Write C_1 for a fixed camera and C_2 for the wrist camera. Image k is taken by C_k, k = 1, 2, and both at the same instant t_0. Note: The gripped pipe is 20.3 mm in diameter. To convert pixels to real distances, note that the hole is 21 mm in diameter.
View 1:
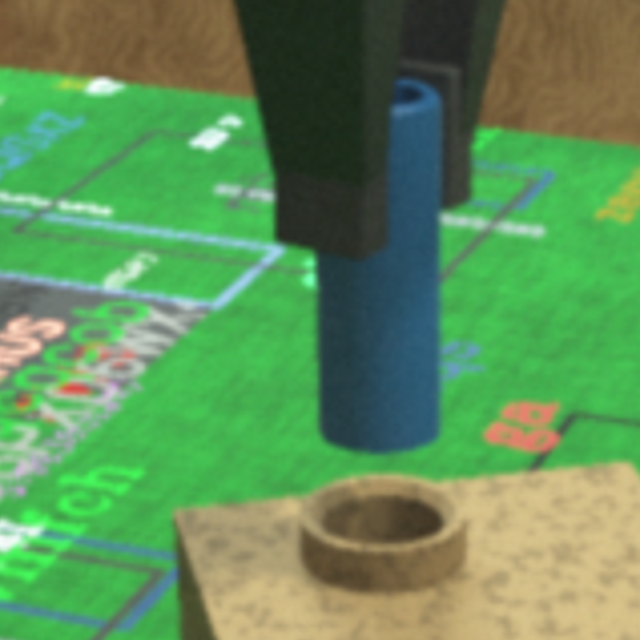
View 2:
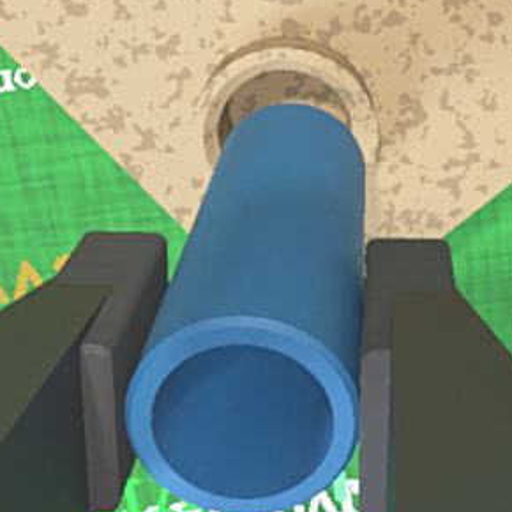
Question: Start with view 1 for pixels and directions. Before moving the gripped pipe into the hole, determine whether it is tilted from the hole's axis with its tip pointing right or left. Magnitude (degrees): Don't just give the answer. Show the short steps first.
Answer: Tip at (380, 430)
30 mm back along its center line: (377, 257)
If it were straight, that would be at (378, 261)
The difference has a component of 1.0 px left
At about 6.22 px/mm, that's 1.0 / 6.22 = 0.2 mm
Its rear end leans asin(0.2 / 30) = 0° that way
So: 0°
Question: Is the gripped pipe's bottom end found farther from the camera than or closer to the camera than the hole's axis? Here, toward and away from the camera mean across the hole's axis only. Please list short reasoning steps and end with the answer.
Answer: View 1: tip at (380, 430), hole at (383, 511)
View 2: tip at (292, 172), hole at (284, 138)
Let g be the gap along the axis, d the offset away from view 1's camera, and s the offset to the right in view 1
s ≈ -0.3 mm
In view 1 it looks 13.5 mm out along the axis: 0.89 g + 0.45 d = 13.5
In view 2 it looks 1.5 mm across the axis (right is positive): -0.82 d - 0.57 s = 1.5
Solving: g = 16.0 mm, d = -1.6 mm
So: Closer
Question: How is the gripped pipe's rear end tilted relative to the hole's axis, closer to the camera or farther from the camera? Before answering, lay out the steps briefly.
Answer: If it were straight, the gripped pipe would be seen about 65° from end-on
It's seen about 68° from end-on
Its rear end leans 68 - 65 = 3° farther from the camera, so its tip points closer to the camera
So: Farther
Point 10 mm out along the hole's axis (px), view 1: (382, 458)
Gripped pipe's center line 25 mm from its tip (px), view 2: (276, 254)
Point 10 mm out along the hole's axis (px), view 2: (282, 160)
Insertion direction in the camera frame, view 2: [-0.07, -0.29, 0.95]
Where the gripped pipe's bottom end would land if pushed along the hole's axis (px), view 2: (295, 135)
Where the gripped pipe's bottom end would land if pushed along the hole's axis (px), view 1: (380, 516)
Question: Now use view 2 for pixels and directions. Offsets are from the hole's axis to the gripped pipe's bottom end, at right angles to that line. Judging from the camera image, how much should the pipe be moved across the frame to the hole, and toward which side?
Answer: 1.5 mm toward the left
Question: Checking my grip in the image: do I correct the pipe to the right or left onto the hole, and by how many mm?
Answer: Left, 1.5 mm
